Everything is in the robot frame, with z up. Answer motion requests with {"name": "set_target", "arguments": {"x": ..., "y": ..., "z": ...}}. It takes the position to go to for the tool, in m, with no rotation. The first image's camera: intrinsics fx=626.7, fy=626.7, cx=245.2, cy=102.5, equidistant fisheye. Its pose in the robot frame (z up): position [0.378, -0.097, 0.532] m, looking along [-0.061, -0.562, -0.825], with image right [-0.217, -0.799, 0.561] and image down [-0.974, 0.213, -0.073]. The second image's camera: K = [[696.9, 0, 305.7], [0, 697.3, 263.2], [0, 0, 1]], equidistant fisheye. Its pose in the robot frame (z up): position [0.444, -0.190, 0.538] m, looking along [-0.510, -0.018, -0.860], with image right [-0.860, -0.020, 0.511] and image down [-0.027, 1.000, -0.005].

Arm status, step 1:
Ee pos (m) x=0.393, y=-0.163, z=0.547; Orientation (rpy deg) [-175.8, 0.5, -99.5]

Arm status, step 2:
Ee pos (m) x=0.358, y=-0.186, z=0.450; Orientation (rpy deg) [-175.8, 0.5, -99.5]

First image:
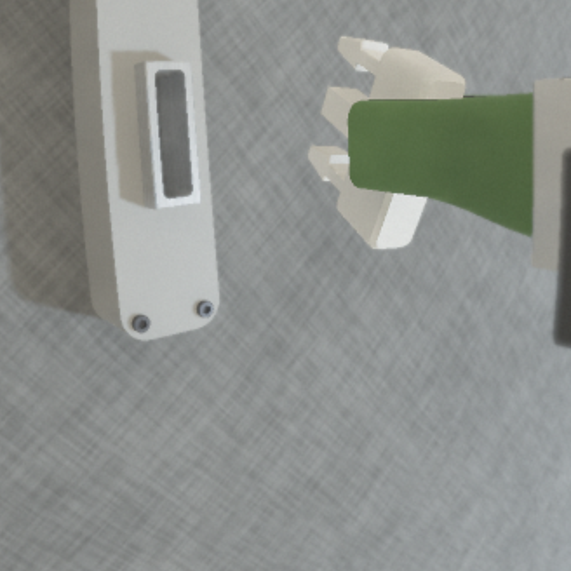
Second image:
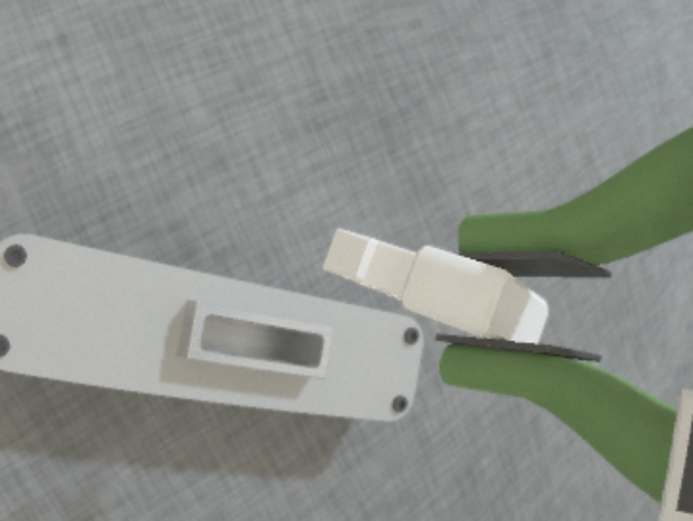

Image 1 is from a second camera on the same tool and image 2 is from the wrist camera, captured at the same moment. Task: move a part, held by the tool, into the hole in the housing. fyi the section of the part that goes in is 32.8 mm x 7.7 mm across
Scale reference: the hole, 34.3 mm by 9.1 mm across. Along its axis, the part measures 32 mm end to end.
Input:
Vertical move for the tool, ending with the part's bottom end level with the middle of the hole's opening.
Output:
{"name": "set_target", "arguments": {"x": 0.358, "y": -0.186, "z": 0.406}}

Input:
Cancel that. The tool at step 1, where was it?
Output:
x=0.393, y=-0.163, z=0.547

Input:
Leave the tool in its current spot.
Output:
{"name": "set_target", "arguments": {"x": 0.358, "y": -0.186, "z": 0.450}}
